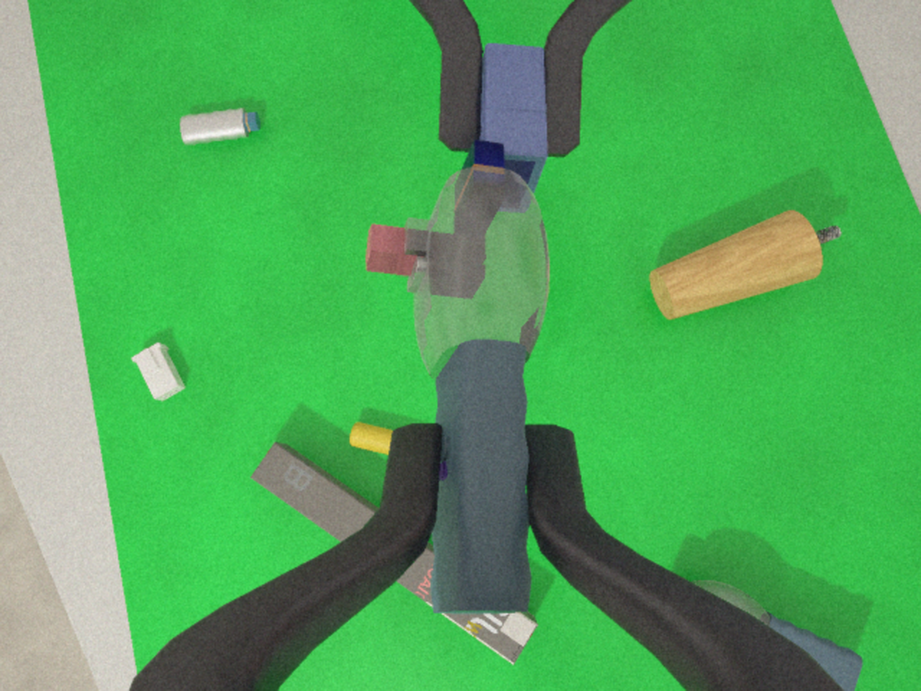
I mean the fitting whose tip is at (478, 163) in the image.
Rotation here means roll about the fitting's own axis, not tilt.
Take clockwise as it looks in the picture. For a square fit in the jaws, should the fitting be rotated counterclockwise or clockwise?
counterclockwise

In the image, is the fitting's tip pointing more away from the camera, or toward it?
away

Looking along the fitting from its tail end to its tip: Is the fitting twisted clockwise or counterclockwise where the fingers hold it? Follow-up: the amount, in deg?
15° clockwise
